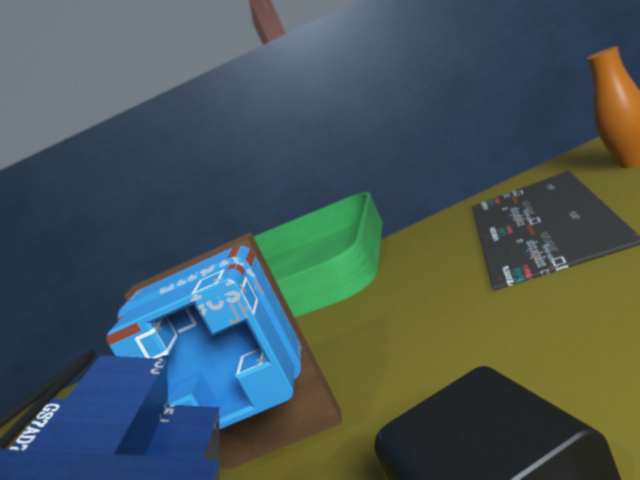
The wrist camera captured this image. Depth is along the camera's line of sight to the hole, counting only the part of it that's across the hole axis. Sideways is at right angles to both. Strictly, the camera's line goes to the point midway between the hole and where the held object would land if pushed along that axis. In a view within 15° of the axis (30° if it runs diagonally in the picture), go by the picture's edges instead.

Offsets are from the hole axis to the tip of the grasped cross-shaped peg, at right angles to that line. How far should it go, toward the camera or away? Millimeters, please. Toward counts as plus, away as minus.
-3 mm

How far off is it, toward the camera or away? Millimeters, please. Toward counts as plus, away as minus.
+3 mm

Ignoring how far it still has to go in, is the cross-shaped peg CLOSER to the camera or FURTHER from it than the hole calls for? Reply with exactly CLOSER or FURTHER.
CLOSER

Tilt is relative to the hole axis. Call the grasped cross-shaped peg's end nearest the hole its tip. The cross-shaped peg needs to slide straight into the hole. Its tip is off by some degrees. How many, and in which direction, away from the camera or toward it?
3 degrees, toward the camera.

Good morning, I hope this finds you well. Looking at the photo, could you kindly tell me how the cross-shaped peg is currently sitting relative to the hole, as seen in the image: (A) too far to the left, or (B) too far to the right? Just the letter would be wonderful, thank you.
A

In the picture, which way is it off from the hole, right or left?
left

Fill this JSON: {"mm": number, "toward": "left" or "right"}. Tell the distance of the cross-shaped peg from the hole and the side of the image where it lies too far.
{"mm": 8, "toward": "left"}

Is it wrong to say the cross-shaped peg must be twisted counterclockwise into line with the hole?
No

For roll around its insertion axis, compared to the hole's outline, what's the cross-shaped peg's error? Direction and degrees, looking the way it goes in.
Clockwise 28°
